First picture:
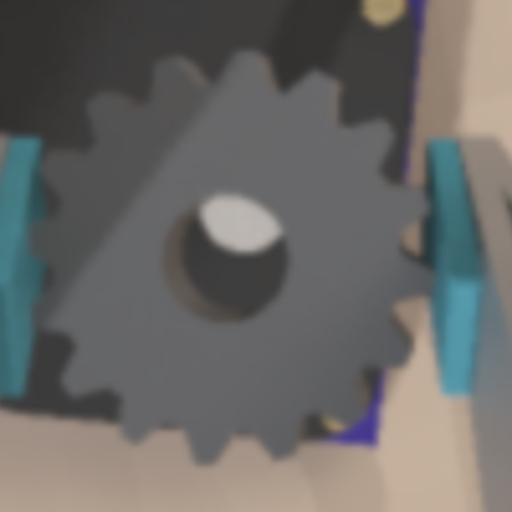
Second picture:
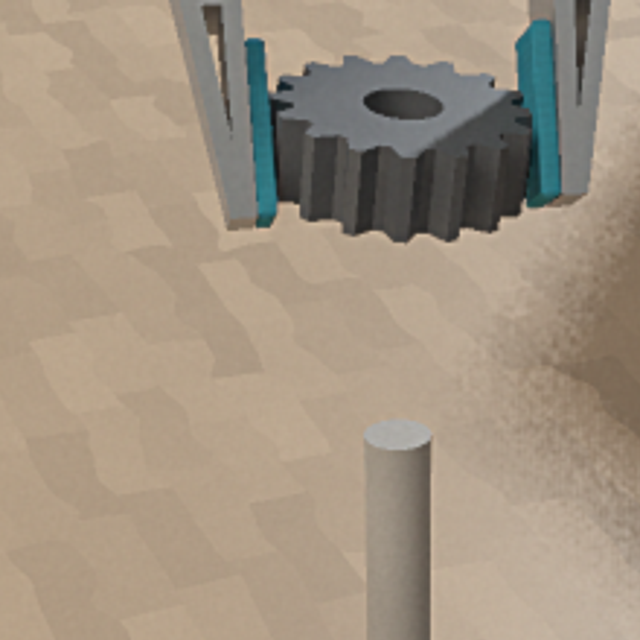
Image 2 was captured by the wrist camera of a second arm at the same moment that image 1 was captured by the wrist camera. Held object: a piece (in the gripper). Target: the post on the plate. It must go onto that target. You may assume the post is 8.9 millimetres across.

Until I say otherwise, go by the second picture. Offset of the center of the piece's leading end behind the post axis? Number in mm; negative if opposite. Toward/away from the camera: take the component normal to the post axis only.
0.8

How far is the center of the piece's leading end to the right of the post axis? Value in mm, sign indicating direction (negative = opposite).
-0.1

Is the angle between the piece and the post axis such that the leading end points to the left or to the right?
left

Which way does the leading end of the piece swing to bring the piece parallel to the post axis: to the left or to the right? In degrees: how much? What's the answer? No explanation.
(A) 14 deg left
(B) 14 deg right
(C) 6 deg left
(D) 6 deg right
D
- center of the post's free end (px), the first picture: (244, 207)
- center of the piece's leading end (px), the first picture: (239, 252)
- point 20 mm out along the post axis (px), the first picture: (241, 227)
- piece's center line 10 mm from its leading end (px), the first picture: (225, 259)
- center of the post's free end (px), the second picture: (397, 434)
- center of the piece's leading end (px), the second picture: (395, 186)
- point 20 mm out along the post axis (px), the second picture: (396, 288)
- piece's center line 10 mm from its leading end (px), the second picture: (403, 106)
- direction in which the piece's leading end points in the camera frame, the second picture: [-0.07, 0.77, 0.63]
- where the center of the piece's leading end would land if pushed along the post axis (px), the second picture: (396, 431)
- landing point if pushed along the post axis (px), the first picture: (244, 215)

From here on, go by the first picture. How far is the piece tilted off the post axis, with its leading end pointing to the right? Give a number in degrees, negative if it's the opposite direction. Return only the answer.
5
